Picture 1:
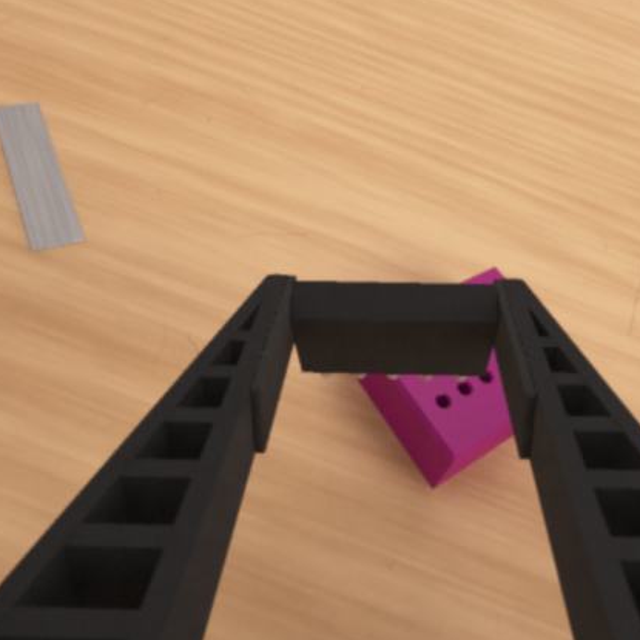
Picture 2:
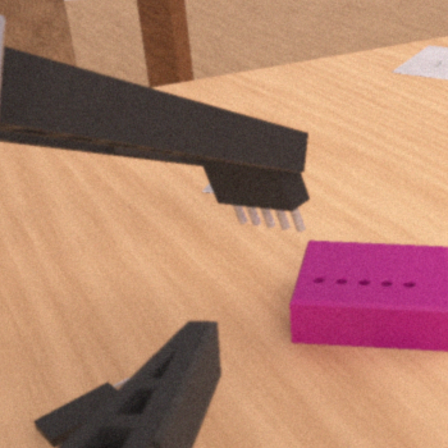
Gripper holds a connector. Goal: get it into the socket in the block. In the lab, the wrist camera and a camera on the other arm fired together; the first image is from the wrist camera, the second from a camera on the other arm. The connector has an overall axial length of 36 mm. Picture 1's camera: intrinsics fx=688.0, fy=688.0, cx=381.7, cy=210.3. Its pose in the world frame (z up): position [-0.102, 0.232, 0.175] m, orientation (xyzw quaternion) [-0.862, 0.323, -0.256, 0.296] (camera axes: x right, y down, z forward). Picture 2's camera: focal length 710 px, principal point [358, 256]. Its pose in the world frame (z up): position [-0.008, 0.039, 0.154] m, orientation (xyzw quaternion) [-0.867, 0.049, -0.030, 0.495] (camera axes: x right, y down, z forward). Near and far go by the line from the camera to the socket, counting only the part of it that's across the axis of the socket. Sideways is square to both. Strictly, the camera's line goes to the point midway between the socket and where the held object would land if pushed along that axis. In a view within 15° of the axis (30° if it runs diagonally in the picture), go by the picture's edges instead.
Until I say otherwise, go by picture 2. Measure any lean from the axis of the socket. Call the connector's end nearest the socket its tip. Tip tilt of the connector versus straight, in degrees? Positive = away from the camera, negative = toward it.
-4.6°

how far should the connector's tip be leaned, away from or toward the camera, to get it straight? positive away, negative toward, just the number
+4.6°

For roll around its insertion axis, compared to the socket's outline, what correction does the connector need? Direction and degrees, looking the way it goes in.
Counterclockwise 36.1°

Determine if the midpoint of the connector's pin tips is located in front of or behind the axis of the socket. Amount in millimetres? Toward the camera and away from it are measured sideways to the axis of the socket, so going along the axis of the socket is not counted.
behind, 12.0 mm

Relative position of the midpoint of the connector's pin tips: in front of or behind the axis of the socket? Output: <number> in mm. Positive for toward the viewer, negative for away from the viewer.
-12.0
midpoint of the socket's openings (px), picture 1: [485, 375]
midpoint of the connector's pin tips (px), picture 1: [393, 373]
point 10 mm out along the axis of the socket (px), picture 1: [498, 356]
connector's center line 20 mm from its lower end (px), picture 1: [393, 336]
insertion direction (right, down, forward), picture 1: [-0.25, 0.68, 0.69]
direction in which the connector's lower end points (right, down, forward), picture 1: [0.01, 0.59, 0.81]
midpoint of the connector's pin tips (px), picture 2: [271, 226]
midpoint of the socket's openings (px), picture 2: [363, 281]
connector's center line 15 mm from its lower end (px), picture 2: [256, 188]
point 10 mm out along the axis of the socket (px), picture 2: [363, 257]
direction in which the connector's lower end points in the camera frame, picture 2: [0.28, 0.85, 0.44]
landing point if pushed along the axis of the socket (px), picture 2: [273, 266]
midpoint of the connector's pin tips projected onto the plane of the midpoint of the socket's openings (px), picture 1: [376, 406]
